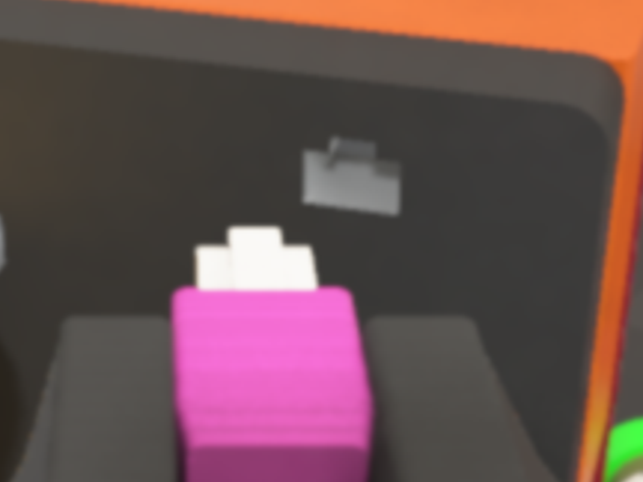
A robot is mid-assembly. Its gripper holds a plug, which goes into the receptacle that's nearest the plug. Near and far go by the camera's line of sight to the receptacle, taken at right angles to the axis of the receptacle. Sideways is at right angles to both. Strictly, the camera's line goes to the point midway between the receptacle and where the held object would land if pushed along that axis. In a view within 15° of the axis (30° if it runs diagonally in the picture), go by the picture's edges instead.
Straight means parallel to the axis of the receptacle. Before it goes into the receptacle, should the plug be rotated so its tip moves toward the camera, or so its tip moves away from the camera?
It should be rotated so its tip moves toward the camera.

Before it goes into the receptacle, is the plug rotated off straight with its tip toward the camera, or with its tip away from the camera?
It's rotated with its tip away from the camera.

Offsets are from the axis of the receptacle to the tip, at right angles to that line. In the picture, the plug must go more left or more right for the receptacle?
More right

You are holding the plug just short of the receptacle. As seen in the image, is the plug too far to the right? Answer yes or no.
No

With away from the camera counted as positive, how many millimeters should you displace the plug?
5.6 mm

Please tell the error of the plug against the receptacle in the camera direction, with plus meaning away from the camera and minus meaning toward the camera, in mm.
-5.6 mm

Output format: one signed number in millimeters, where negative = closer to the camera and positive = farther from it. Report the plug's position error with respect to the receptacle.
-5.6

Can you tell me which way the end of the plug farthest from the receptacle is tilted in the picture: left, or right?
Right

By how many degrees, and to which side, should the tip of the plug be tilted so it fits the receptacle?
16.7° to the right

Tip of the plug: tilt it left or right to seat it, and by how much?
Right by 16.7°
